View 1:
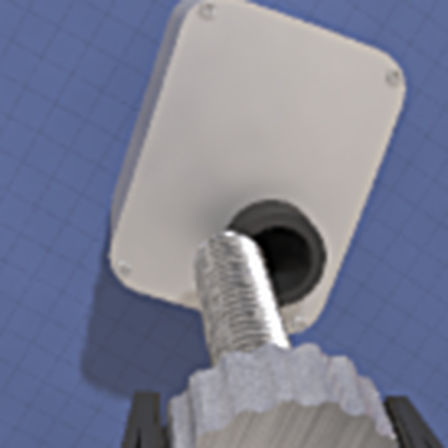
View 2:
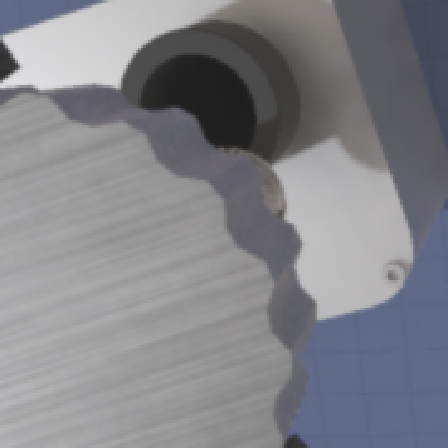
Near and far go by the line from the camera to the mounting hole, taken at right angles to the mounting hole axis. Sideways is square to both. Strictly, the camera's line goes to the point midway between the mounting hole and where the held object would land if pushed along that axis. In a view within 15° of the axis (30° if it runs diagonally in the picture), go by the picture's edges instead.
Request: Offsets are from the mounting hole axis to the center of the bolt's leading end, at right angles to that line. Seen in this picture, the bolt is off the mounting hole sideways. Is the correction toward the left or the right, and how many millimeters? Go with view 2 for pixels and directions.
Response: Toward the left, 7.8 mm
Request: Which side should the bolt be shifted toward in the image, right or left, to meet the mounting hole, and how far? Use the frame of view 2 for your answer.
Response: Left, 7.8 mm
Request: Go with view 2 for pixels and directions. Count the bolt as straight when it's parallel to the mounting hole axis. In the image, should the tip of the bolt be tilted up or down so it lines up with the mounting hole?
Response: up
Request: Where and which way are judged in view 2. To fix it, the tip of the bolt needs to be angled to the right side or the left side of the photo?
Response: It needs to be angled to the right side.
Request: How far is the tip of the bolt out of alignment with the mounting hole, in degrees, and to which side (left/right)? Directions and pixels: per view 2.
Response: 7 degrees, left
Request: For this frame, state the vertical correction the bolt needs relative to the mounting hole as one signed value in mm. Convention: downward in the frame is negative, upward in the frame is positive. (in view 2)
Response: +14.0 mm
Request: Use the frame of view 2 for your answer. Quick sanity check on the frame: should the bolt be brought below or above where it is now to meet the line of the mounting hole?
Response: Above
